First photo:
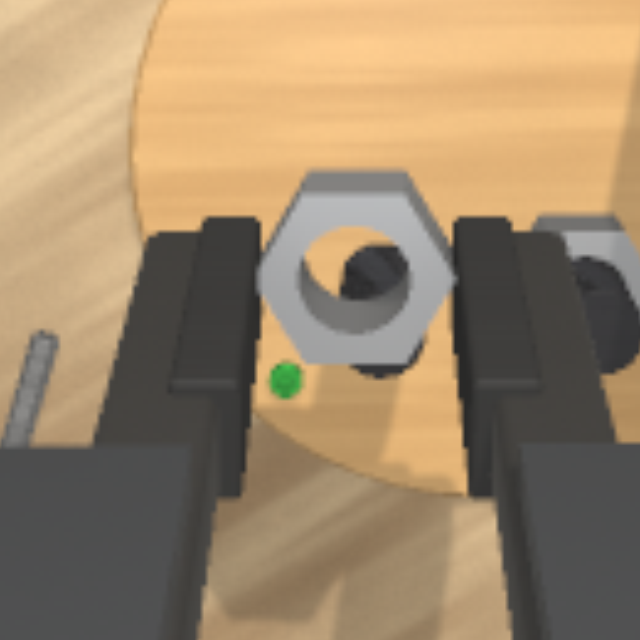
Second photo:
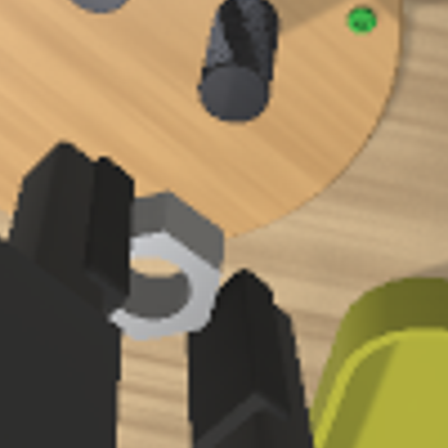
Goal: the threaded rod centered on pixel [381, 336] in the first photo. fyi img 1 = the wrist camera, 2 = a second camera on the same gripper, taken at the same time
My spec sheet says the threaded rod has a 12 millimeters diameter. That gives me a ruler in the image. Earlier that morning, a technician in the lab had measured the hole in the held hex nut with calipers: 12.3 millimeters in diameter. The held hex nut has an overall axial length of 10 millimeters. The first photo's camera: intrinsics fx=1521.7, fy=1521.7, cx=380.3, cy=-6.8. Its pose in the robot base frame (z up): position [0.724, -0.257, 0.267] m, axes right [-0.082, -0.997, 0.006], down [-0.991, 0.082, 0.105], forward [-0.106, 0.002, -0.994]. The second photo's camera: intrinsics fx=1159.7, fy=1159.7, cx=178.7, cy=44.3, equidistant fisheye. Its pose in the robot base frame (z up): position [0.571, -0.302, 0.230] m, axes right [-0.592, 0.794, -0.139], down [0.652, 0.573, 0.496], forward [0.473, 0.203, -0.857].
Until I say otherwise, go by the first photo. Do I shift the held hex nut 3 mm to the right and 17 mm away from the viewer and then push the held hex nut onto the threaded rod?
Not yet. Tilt the held hex nut's rear end 3° toward the viewer, pivoting on its leading end. Then make that move, and push it straight on.

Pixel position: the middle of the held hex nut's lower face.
[358, 249]

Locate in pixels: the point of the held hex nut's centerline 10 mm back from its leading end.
[354, 279]

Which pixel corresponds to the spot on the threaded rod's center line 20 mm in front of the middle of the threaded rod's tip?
[383, 392]

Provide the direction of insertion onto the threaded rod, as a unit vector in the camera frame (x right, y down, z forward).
[-0.01, -0.11, 0.99]

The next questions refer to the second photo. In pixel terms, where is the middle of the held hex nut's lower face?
[156, 245]

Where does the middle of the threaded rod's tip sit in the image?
[233, 94]

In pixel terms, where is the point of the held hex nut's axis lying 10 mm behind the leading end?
[149, 288]

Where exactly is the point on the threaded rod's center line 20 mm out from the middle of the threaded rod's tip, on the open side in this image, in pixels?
[219, 167]

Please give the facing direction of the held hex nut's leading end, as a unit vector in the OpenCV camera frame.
[0.08, -0.48, 0.87]

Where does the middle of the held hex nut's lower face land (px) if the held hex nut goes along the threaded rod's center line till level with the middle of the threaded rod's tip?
[175, 165]

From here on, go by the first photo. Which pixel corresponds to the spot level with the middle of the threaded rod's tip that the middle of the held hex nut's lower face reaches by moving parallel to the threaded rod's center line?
[359, 205]

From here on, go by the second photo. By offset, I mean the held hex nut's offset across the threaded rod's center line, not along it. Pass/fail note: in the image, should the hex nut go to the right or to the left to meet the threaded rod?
To the right

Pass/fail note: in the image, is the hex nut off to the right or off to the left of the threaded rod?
Off to the left
